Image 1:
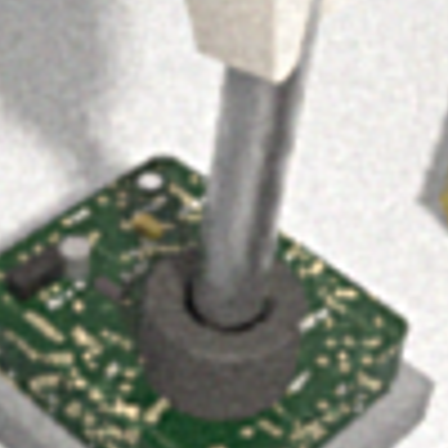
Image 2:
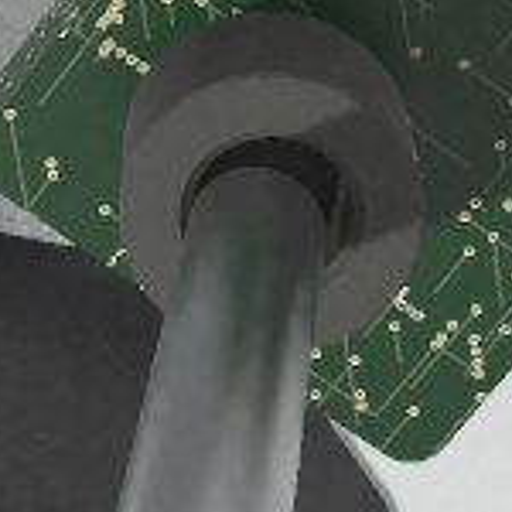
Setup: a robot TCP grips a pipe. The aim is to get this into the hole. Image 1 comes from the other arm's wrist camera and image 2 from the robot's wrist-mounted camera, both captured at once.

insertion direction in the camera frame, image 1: [-0.03, 0.65, 0.76]

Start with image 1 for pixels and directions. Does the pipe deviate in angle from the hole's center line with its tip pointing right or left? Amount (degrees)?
left, 1 degree

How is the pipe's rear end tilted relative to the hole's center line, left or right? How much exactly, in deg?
right, 1 degree

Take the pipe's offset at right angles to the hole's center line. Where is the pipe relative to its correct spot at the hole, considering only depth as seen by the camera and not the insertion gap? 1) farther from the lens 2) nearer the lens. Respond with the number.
2
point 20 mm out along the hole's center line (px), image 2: (279, 331)
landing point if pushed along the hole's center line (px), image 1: (227, 303)
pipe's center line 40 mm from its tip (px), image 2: (206, 503)
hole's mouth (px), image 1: (226, 297)
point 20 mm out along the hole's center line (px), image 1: (237, 206)
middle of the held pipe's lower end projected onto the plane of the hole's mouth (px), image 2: (256, 220)
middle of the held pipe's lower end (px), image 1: (228, 295)
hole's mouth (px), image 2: (272, 217)
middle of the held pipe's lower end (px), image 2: (257, 229)

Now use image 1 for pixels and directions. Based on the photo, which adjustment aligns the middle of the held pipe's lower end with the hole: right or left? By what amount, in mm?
0 mm
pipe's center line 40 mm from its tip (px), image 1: (257, 122)
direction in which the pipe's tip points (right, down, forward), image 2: [0.14, -0.26, 0.96]

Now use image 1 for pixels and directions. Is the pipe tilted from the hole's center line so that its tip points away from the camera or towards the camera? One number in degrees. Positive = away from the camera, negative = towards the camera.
6

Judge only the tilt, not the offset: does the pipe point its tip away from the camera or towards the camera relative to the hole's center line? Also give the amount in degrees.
away, 6 degrees
